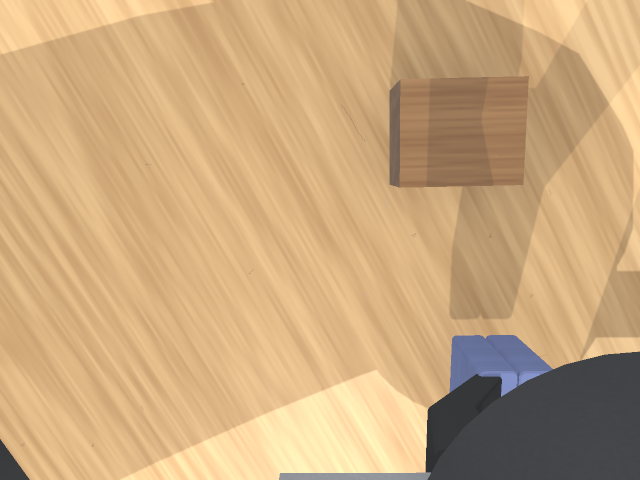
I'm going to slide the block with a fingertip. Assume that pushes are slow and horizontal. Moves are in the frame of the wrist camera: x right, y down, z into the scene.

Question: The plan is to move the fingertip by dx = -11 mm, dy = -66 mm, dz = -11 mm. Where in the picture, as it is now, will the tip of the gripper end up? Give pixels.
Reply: (459, 161)

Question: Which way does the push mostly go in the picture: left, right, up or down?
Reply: up

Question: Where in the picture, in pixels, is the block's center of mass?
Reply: (452, 135)

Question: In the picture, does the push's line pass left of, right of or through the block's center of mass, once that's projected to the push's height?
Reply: Through it

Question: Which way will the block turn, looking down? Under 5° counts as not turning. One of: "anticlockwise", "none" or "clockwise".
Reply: none

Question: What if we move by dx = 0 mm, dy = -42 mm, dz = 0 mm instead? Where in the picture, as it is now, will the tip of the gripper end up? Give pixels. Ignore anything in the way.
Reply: (482, 241)

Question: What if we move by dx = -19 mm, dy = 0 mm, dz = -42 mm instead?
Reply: (462, 424)

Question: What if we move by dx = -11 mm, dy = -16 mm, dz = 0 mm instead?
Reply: (447, 323)

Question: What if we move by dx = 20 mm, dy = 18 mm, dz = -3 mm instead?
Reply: (550, 430)
